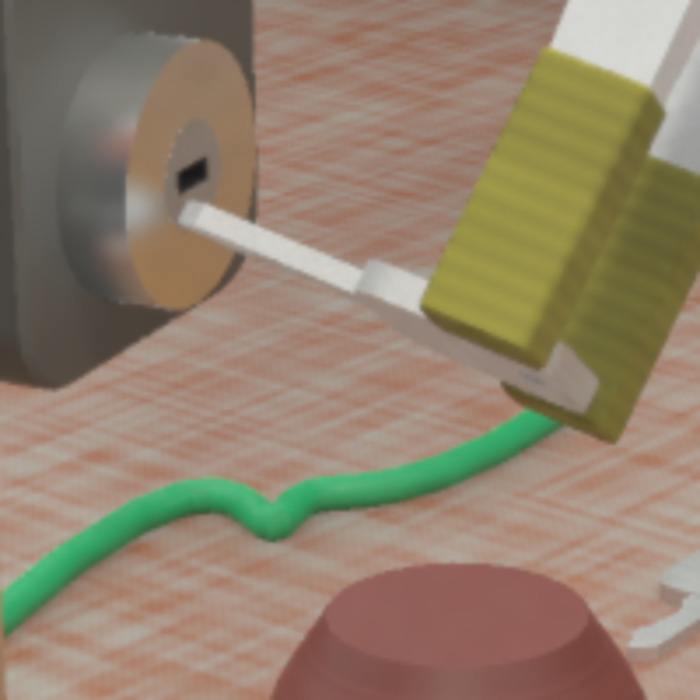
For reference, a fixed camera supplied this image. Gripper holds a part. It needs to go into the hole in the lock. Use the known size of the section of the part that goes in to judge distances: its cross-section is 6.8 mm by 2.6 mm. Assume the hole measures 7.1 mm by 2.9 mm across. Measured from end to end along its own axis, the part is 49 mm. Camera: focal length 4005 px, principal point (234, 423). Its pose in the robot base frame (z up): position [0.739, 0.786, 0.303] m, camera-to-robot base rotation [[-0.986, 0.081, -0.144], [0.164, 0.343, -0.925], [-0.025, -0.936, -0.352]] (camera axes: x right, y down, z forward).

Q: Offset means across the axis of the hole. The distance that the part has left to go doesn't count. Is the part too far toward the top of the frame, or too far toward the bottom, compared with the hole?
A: Too far toward the bottom

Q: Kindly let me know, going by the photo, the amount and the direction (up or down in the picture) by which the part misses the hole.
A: Down, 4.2 mm

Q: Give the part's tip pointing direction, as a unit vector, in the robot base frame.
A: [0.75, -0.62, 0.24]

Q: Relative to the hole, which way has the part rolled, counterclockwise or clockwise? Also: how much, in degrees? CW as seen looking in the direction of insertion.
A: Clockwise, 34.1 degrees

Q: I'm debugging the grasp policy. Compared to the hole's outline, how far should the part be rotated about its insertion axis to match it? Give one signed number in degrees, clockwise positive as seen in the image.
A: -34.1°

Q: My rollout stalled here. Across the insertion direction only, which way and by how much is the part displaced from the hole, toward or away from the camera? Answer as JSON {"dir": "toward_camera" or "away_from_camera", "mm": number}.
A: {"dir": "toward_camera", "mm": 3.7}

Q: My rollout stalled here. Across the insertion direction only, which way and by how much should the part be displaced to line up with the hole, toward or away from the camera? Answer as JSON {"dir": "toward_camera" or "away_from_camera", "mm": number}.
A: {"dir": "away_from_camera", "mm": 3.7}

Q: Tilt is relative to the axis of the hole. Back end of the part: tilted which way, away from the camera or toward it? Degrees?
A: Away from the camera, 3.0°

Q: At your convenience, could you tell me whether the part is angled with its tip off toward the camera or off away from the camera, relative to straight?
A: Toward

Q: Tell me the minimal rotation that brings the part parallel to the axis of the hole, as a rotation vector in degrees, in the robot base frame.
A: [9, 11, 2]

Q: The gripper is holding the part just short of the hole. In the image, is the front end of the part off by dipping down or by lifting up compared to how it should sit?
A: up

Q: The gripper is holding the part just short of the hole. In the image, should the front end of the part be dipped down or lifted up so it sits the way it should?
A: down

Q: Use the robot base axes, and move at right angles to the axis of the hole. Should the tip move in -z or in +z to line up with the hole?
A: +z

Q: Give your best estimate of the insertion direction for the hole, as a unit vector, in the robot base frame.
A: [0.79, -0.61, 0.00]

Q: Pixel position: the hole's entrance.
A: (192, 175)

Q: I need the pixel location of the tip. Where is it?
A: (186, 213)

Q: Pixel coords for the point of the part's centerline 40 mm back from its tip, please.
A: (500, 346)

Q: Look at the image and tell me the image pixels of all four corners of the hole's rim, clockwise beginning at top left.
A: (176, 171), (207, 154), (207, 179), (177, 196)

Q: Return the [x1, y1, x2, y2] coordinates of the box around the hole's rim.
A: [176, 154, 207, 196]

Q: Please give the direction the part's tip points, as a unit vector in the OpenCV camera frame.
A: [-0.85, -0.38, 0.38]

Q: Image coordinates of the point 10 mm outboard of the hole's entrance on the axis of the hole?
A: (271, 186)

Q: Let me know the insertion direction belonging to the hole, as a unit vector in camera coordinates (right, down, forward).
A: [-0.88, -0.15, 0.45]

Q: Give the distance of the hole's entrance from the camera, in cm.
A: 44.9 cm

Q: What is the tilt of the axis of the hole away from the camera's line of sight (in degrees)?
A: 62.2 degrees

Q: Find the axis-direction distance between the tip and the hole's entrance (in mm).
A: 1.9 mm

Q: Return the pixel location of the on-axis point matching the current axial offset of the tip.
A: (207, 177)

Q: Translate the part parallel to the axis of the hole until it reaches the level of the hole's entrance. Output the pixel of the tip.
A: (171, 211)
